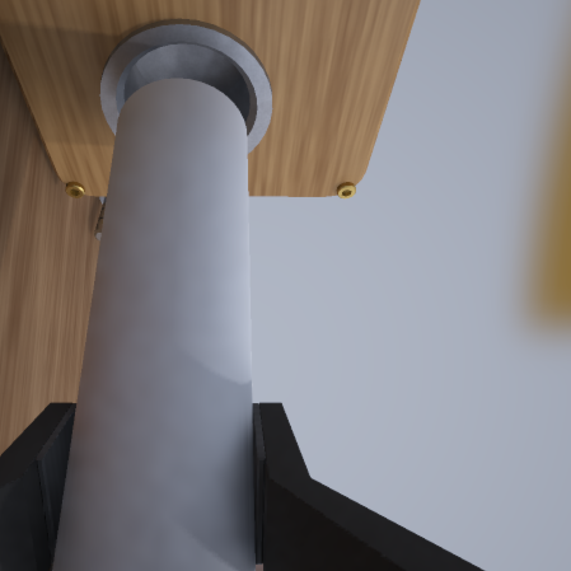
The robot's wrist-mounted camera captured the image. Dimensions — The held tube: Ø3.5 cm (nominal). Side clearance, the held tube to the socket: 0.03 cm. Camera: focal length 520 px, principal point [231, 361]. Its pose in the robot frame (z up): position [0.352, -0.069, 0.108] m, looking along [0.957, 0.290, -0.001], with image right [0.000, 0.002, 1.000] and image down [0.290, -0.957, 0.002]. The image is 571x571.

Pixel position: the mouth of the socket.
[187, 109]
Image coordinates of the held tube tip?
[182, 138]
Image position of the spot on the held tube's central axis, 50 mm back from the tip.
[173, 291]
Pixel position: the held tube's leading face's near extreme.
[185, 78]
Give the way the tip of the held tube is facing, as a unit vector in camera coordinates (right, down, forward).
[0.00, -0.89, 0.45]
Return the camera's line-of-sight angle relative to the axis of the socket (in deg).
40°
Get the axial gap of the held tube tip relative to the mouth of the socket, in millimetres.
12.4 mm
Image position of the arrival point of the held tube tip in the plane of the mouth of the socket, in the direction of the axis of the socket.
[184, 105]
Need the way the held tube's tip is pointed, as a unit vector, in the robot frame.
[0.17, 0.98, 0.00]
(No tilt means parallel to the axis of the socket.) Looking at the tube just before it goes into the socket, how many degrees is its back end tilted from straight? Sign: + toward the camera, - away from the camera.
+3°
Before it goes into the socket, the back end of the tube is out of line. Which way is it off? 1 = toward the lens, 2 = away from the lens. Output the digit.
1
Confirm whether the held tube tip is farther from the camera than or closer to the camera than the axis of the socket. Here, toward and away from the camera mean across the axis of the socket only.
closer
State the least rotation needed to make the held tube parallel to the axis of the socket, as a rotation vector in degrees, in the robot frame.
[0, 0, 3]
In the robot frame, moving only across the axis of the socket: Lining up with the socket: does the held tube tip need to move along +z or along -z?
+z
